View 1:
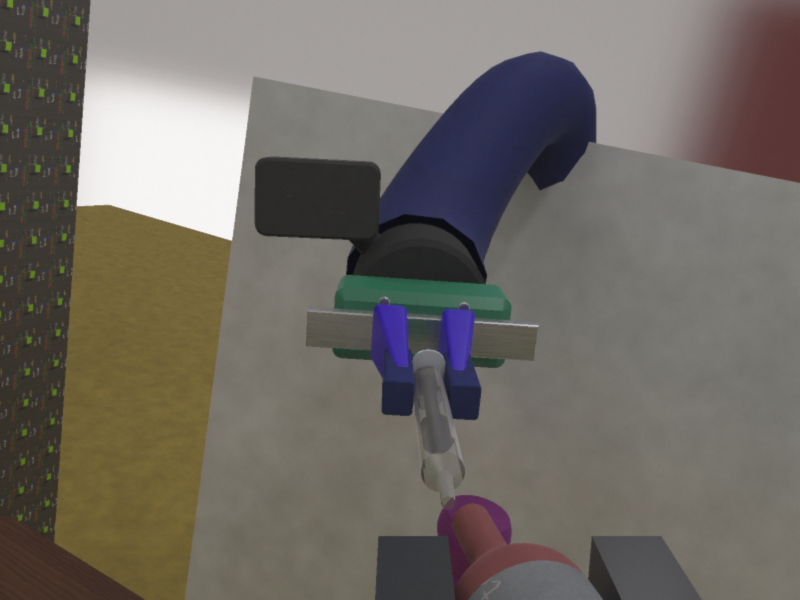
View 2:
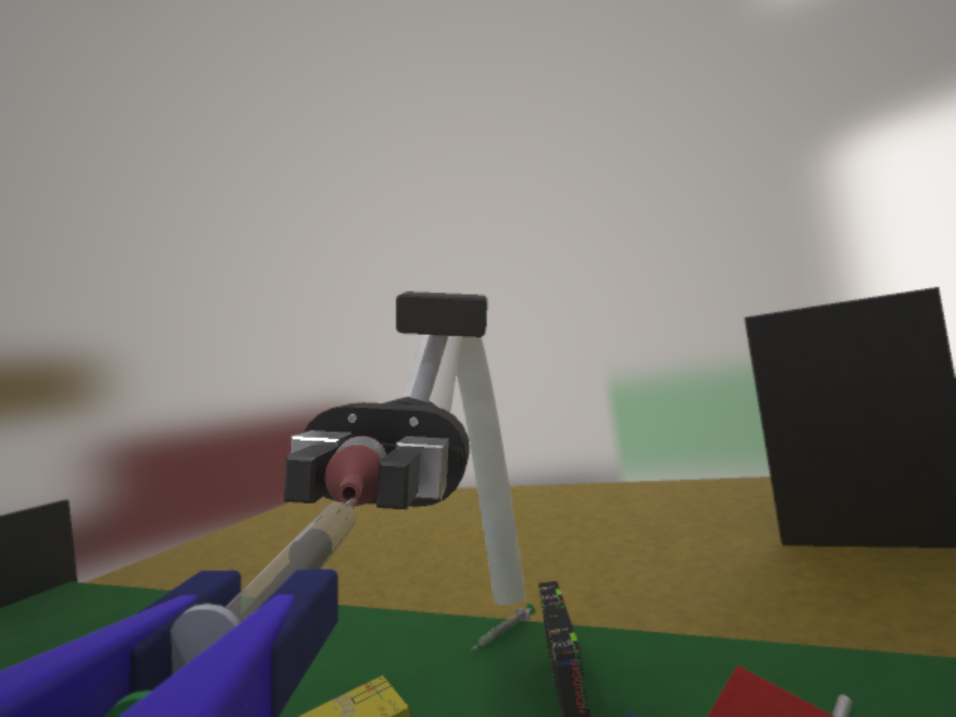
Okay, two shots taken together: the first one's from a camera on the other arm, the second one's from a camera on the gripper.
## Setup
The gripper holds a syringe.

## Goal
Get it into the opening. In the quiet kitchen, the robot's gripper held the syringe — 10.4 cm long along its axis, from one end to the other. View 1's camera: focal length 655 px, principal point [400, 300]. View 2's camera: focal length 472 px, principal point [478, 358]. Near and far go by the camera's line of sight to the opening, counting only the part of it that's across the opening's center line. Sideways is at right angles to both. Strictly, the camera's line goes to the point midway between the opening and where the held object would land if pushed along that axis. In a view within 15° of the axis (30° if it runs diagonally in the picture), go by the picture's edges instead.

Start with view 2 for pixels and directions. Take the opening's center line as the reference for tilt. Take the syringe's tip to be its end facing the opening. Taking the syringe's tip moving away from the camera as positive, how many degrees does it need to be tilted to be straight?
6°
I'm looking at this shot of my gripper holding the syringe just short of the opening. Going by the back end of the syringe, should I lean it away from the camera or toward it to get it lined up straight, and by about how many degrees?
Toward the camera, 6°
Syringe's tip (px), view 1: [448, 503]
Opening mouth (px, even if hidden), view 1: [470, 520]
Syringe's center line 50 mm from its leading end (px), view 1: [434, 420]
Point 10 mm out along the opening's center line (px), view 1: [456, 496]
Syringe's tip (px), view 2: [352, 502]
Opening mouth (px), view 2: [348, 493]
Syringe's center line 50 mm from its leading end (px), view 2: [296, 567]
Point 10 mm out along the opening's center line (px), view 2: [346, 500]
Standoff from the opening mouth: 9.1 mm
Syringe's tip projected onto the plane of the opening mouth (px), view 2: [355, 496]
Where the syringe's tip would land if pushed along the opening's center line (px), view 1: [459, 525]
